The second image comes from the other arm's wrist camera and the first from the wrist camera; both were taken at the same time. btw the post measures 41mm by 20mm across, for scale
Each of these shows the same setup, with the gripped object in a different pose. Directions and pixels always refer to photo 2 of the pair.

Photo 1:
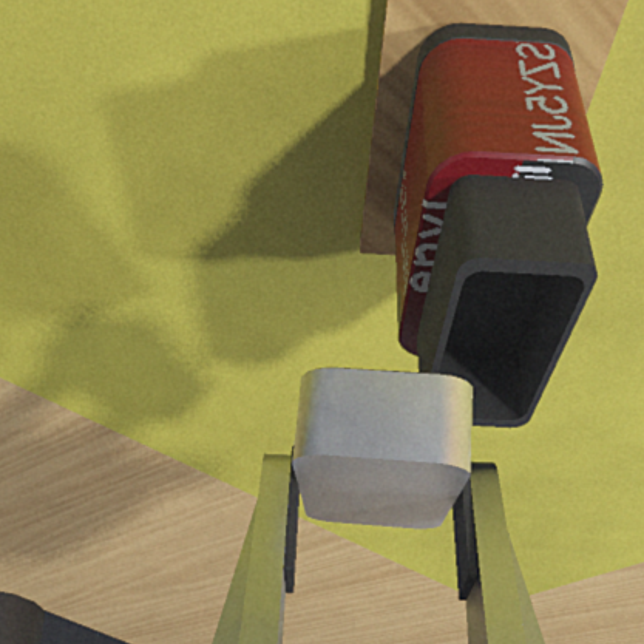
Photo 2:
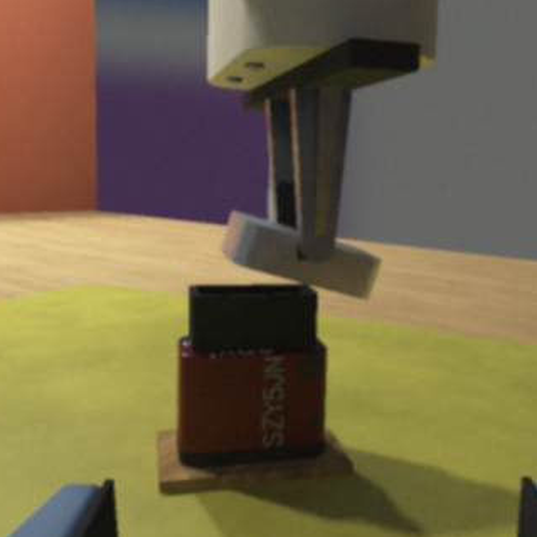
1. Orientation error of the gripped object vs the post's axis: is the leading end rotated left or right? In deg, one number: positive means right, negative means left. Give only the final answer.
-16
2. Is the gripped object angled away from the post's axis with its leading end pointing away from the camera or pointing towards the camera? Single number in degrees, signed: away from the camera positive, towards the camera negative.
-1
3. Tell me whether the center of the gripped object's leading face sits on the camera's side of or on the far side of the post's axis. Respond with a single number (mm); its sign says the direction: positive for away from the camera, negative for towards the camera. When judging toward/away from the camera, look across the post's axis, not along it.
-15.8
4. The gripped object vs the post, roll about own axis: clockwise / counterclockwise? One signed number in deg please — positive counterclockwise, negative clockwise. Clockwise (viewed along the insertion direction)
3

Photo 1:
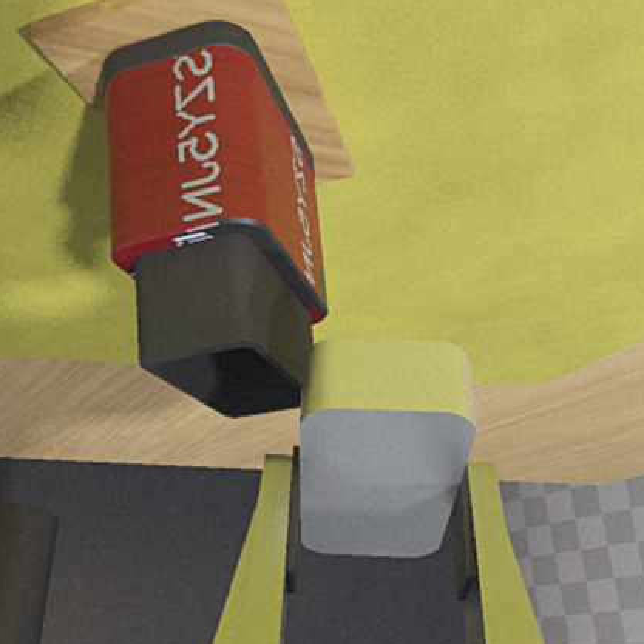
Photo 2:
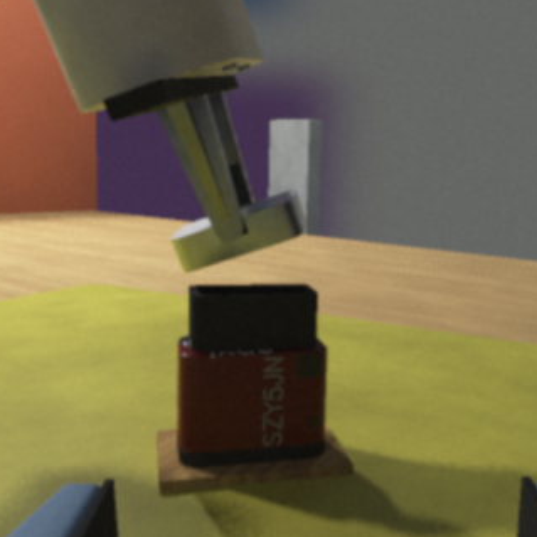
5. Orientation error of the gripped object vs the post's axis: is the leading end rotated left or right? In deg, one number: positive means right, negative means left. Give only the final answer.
21
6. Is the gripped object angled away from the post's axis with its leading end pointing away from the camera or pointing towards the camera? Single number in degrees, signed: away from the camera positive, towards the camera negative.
5
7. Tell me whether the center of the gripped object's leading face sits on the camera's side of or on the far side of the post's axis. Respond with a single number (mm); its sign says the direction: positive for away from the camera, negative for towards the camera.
23.6
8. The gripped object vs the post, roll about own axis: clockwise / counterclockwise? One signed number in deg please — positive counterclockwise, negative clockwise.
-17

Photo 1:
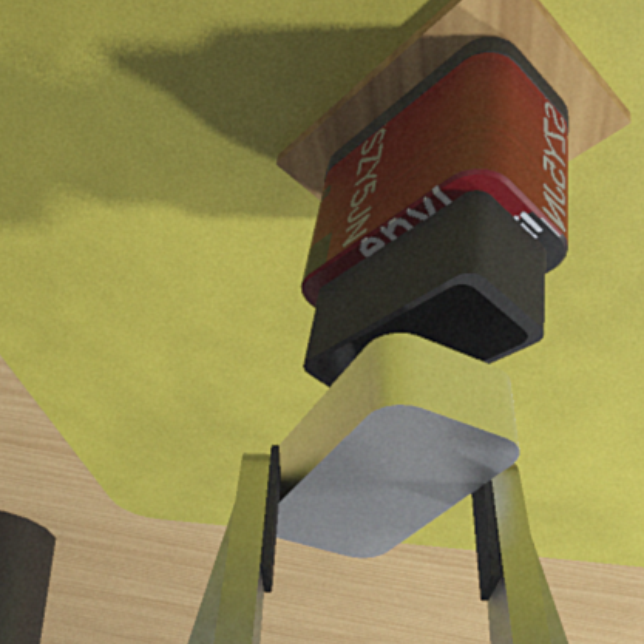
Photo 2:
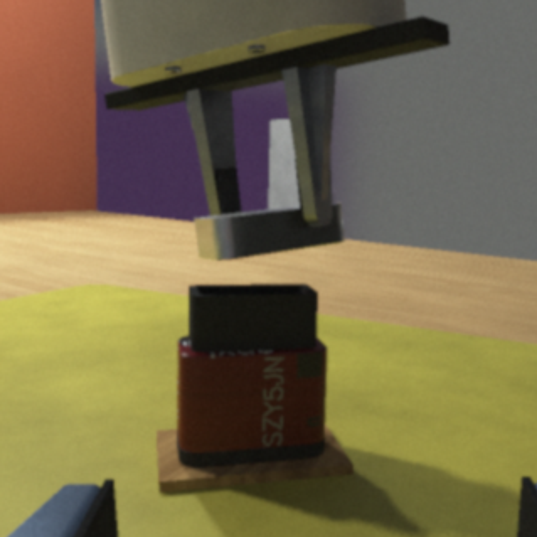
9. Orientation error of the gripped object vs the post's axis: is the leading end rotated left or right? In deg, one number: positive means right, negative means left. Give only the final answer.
7
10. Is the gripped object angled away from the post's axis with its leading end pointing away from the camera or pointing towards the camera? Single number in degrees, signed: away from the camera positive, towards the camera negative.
-2
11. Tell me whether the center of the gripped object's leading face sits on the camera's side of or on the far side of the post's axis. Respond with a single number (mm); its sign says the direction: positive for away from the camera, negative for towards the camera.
0.6
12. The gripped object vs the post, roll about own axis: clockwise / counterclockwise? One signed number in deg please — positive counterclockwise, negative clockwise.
14

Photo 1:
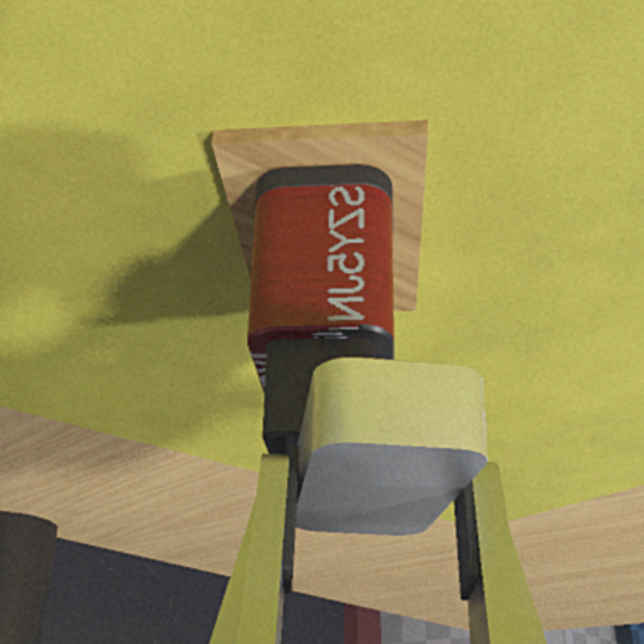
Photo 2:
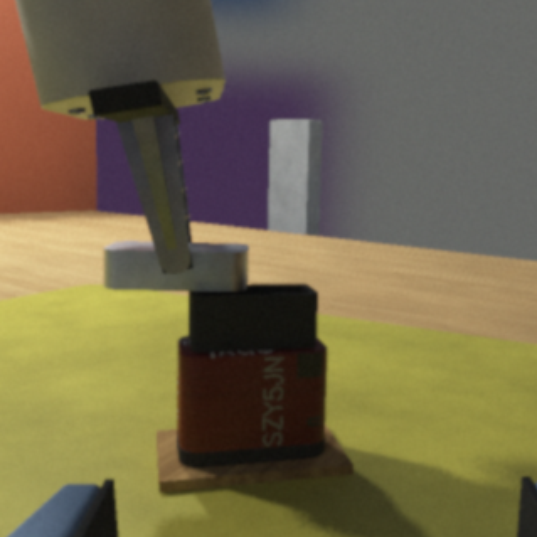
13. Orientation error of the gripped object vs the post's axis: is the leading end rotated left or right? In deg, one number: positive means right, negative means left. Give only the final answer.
0
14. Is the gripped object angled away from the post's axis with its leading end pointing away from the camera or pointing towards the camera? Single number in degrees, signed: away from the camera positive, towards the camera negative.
0
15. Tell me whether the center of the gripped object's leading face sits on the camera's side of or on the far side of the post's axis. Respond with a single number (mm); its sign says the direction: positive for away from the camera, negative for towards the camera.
7.9
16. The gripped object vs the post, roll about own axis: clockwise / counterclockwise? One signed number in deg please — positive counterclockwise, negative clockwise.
-11

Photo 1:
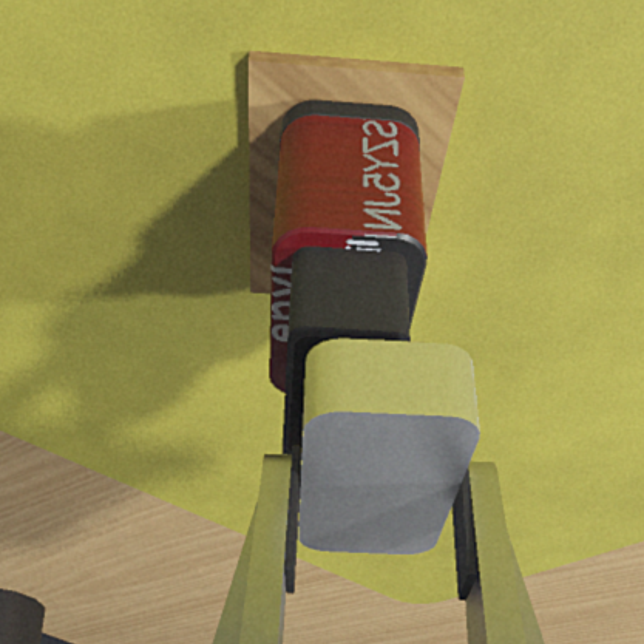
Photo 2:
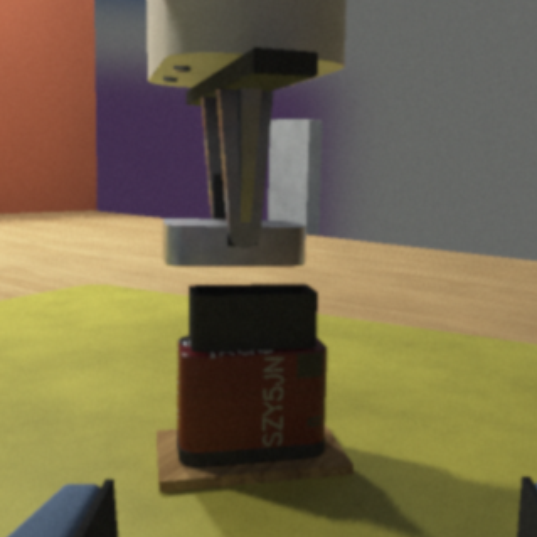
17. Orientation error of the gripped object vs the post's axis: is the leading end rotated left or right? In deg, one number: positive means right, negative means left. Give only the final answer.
0
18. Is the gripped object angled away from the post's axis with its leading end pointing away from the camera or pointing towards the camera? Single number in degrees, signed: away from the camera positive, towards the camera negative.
0
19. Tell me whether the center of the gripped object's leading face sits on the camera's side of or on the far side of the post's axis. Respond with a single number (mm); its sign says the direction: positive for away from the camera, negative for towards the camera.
5.0
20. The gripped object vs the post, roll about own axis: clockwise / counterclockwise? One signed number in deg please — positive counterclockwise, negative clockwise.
2
